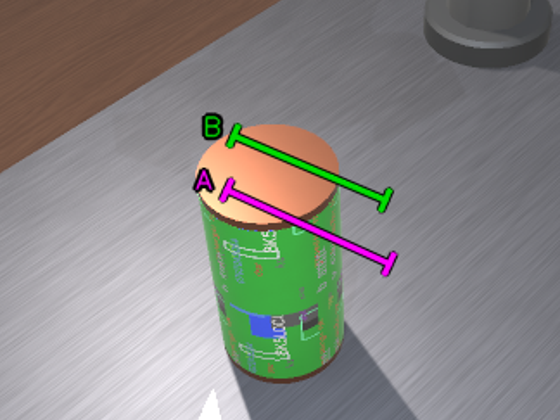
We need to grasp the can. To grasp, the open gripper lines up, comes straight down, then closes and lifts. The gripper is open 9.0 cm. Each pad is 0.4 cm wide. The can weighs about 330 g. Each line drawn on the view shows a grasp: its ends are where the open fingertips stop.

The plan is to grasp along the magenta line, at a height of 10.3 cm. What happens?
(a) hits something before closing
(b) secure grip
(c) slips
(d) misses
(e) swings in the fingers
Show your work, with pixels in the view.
Open fingertips: (226, 190) and (389, 263)
Way in: a finger hits the can at (219, 162).
Answer: a
